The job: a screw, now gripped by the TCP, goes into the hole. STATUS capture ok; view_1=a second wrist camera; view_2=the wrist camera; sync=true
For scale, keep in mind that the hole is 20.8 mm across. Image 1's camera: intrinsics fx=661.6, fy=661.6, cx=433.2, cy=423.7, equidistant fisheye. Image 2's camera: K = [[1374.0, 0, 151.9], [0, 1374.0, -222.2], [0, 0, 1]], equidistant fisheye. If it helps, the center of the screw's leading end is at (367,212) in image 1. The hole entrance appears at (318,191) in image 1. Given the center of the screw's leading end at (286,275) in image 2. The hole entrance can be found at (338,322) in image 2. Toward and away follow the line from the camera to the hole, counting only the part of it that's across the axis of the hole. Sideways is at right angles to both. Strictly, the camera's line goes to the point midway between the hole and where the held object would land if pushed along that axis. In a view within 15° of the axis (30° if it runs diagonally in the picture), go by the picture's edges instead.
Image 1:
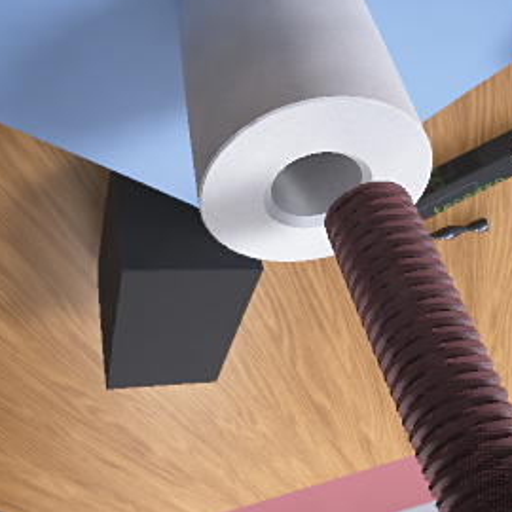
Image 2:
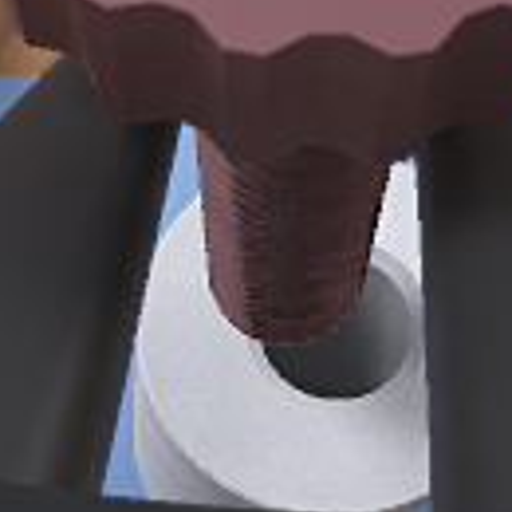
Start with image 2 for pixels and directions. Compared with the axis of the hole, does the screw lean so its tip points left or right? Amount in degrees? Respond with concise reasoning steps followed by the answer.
Tip at (286,275)
50 mm back along its center line: (298,114)
If it were straight, that would be at (341,112)
The difference has a component of 38.5 px left
At about 10.52 px/mm, that's 38.5 / 10.52 = 3.7 mm
Its tail end leans asin(3.7 / 50) = 4° that way, so its tip points right
Answer: 4° right
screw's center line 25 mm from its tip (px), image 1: (407,303)
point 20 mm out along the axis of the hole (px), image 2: (361,277)
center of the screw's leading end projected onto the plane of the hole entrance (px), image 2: (278,297)
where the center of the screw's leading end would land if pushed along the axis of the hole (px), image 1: (356,179)
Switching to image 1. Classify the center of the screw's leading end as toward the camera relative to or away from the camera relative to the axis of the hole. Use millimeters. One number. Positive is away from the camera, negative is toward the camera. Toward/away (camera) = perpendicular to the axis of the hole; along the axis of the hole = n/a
-0.2
